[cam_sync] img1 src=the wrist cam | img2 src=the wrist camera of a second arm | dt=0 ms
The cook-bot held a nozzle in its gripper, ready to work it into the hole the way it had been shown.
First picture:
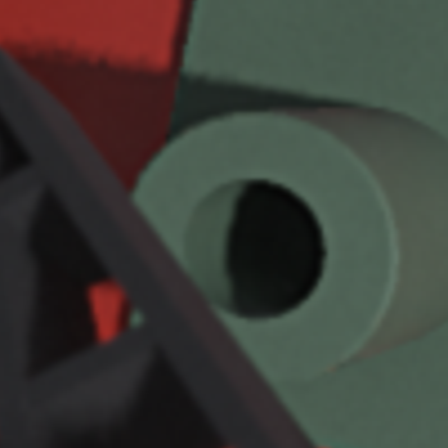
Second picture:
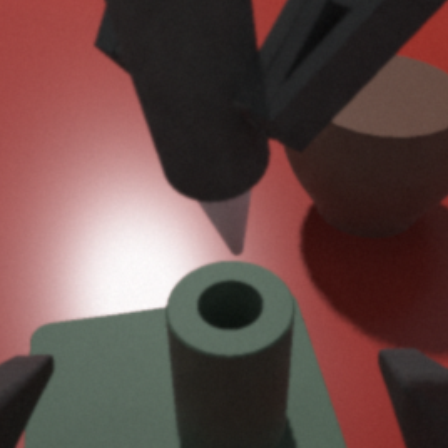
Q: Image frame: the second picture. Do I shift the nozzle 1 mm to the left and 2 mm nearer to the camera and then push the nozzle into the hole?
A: No. That move goes the wrong way. Swing the nozzle's rear end 7° to the right and 17° further from the camera, pivoting on its tip. Move the nozzle 1 mm to the left and 2 mm further from the camera. Then push it straight in.
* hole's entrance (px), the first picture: (253, 249)
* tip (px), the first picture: (164, 263)
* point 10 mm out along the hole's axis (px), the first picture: (215, 256)
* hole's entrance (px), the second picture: (230, 304)
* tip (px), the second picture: (237, 250)
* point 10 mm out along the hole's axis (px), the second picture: (229, 262)
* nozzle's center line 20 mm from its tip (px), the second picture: (220, 175)
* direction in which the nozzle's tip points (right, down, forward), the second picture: [0.08, 0.56, 0.82]
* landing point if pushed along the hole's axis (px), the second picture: (237, 313)
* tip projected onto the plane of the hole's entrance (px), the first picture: (224, 251)
